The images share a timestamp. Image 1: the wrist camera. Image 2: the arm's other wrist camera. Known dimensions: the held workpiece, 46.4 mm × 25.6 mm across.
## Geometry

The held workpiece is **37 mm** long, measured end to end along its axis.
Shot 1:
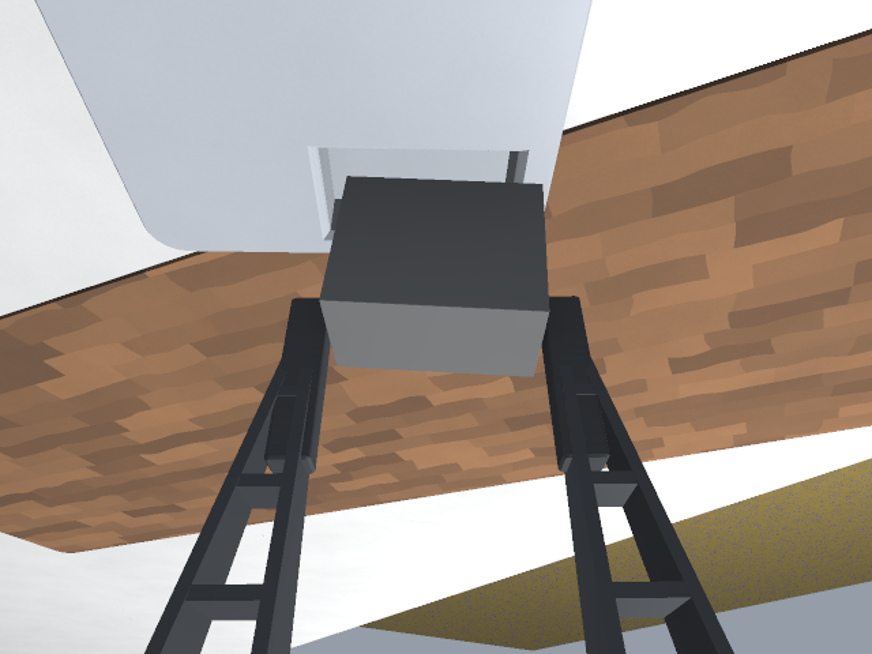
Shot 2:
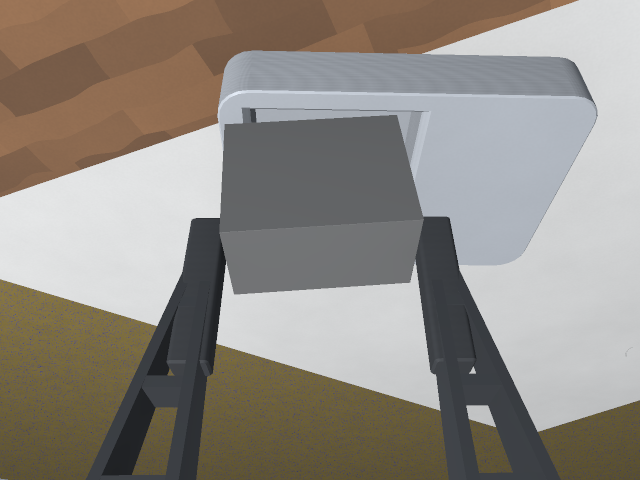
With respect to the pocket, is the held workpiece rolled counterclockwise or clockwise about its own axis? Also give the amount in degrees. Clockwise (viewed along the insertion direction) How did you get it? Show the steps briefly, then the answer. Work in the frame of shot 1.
Across its leading end, its midline runs from (353, 214) to (535, 222)
Matched to the pocket, that would run from (352, 212) to (535, 224)
So it's rolled about 2° counterclockwise
Final answer: counterclockwise, 2°

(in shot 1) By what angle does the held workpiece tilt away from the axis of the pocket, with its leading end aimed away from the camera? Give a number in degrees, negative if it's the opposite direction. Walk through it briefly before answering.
Leading end at (443, 218)
30 mm back along its center line: (436, 313)
If it were straight, that would be at (445, 312)
The difference has a component of 2.1 px away from the camera
At about 2.74 px/mm, that's 2.1 / 2.74 = 0.8 mm
Its rear end leans asin(0.8 / 30) = 2° that way, so its leading end points towards the camera
Final answer: -2

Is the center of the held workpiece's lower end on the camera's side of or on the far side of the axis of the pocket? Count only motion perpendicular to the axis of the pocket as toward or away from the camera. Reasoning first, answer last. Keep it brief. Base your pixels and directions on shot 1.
Shot 1: leading end at (443, 218), pocket at (418, 198)
Shot 2: leading end at (312, 154), pocket at (334, 150)
Let g be the gap along the axis, d the offset away from shot 1's camera, and s the offset to the right in shot 1
s ≈ 6.5 mm
In shot 1 it looks 4.8 mm out along the axis: 0.66 g + 0.75 d - 0.02 s = 4.8
In shot 2 it looks 0.9 mm out along the axis: 0.69 g - 0.72 d - 0.03 s = 0.9
Solving: g = 4.4 mm, d = 2.7 mm
Final answer: far side

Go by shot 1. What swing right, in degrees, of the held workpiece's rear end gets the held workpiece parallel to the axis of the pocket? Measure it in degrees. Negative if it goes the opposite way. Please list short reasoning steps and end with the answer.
Leading end at (443, 218)
30 mm back along its center line: (436, 313)
If it were straight, that would be at (445, 312)
The difference has a component of 9.6 px left
At about 4.46 px/mm, that's 9.6 / 4.46 = 2.2 mm
Its rear end leans asin(2.2 / 30) = 4° that way, so its leading end points right
Final answer: +4
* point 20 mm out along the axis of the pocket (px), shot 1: (417, 256)
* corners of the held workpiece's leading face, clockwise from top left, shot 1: (346, 175), (542, 183), (529, 256), (358, 248)
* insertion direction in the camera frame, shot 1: [0.00, -0.80, 0.60]
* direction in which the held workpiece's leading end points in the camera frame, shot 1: [0.07, -0.81, 0.58]
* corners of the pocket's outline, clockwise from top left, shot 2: (249, 113), (422, 116), (407, 183), (256, 181)
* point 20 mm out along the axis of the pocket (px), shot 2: (335, 202)
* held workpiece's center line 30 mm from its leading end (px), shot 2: (320, 236)
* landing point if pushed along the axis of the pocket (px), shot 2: (312, 144)
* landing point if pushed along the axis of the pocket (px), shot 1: (443, 206)

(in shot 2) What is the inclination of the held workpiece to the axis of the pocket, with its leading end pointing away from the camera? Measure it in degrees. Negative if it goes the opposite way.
+1

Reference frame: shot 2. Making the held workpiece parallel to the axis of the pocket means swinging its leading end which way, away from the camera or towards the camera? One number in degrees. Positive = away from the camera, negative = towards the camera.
-1
